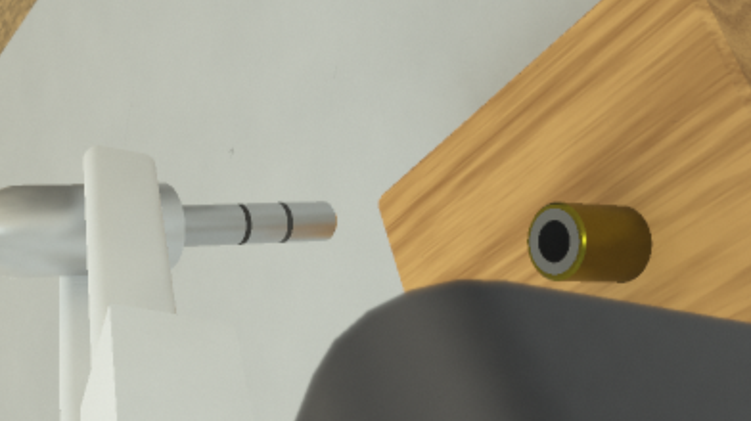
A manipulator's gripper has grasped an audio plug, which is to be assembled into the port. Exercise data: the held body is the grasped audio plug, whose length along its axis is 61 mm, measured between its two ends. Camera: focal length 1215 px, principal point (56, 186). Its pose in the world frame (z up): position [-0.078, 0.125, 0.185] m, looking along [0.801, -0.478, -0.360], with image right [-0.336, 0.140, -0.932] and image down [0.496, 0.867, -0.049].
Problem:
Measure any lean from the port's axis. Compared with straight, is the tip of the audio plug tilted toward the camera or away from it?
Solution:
The tip is tilted 2° away from the camera.

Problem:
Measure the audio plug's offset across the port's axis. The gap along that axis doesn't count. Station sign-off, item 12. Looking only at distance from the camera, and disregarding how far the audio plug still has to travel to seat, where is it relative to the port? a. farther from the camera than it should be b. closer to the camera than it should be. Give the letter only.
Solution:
a

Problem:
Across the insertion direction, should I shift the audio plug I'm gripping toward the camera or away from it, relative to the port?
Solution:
I should shift it toward the camera.

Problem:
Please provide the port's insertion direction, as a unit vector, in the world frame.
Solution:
[0.00, 0.00, -1.00]

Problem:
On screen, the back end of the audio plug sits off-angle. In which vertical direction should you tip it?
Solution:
Up

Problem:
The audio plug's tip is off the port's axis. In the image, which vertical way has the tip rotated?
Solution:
Up

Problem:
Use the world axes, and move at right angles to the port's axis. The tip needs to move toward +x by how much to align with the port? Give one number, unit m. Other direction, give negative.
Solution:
-0.0160

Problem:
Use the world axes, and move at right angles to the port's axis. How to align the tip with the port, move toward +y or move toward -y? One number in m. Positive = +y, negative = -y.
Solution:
0.0109

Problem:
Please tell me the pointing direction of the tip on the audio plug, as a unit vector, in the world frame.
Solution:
[0.00, -0.08, -1.00]

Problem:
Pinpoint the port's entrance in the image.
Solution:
(554, 241)

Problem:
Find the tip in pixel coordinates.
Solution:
(328, 220)

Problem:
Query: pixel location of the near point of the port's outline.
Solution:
(570, 242)

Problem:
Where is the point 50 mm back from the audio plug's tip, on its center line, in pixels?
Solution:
(40, 231)

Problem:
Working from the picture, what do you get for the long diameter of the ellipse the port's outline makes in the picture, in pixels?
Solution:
43 px

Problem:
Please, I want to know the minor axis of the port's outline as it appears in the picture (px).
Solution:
32 px

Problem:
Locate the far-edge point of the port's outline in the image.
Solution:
(538, 240)

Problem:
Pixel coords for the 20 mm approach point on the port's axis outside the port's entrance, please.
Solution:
(447, 237)

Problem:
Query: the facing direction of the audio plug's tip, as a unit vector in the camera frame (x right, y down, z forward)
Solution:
[0.92, -0.02, 0.40]

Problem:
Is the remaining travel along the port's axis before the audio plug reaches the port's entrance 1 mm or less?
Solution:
no

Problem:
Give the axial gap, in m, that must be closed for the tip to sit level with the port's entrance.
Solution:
0.0277 m

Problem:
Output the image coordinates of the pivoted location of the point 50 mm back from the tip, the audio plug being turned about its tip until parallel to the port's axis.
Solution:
(35, 207)

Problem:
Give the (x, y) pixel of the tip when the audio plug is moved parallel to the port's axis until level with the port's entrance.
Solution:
(469, 227)
